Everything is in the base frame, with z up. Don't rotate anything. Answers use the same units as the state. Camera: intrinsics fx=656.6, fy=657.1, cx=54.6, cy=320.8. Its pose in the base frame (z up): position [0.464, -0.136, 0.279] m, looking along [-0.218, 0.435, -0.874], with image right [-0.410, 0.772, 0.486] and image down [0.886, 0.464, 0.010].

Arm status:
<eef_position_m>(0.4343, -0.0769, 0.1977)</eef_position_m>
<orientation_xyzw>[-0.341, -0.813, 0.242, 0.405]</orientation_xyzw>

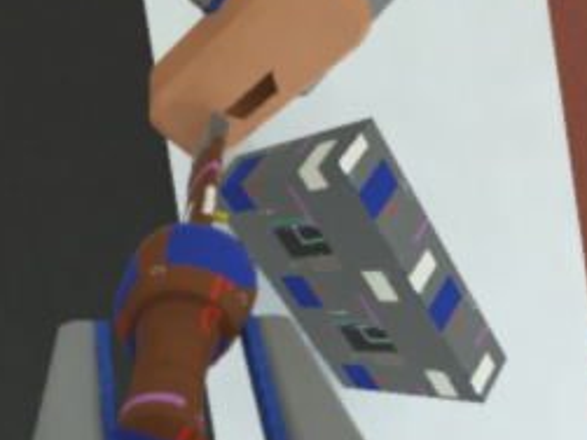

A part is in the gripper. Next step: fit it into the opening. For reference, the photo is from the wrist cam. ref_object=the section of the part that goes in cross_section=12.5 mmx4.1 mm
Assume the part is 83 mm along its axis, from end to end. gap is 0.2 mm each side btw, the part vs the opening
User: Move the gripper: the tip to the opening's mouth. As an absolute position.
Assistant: (0.4276, -0.0766, 0.2062)
